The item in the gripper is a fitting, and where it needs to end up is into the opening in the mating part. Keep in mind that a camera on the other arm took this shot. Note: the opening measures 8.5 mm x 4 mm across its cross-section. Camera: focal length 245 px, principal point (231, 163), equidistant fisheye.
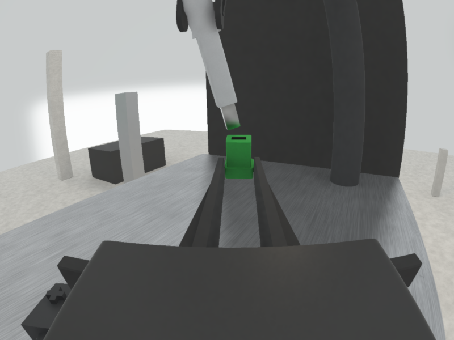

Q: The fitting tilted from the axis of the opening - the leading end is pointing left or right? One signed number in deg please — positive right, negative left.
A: 13
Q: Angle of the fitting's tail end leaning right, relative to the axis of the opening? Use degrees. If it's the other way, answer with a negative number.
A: -13
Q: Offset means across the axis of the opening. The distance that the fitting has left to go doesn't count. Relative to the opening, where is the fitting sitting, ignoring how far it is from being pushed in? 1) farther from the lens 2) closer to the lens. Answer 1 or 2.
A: 1
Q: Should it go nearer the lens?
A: Yes
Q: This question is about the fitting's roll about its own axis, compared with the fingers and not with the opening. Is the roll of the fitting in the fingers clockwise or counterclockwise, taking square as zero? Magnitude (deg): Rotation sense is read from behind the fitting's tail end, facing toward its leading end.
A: Can't tell exactly from this view: somewhere between 6° clockwise and 29° counterclockwise. A closer look or another angle would help.
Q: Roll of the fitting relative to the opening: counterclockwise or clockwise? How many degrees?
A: Hard to tell from this view: probably between 5° counterclockwise and 39° counterclockwise. I'd look again from closer, or from another side.
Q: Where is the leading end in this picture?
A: (233, 127)
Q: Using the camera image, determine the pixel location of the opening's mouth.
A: (238, 138)
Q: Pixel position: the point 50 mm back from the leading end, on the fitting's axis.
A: (210, 46)
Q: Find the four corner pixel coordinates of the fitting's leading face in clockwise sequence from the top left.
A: (226, 128), (238, 124), (240, 126), (228, 130)
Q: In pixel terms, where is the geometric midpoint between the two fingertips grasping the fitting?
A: (199, 27)
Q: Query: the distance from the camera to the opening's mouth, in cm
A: 13.9 cm
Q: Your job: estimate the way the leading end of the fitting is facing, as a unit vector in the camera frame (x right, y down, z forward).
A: [0.25, 0.83, 0.50]
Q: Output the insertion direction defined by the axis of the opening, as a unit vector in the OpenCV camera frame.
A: [0.03, 0.85, 0.52]
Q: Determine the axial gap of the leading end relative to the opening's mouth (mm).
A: 2 mm
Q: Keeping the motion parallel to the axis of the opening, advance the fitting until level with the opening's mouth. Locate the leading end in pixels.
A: (233, 131)
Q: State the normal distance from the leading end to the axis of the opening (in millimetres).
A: 11 mm
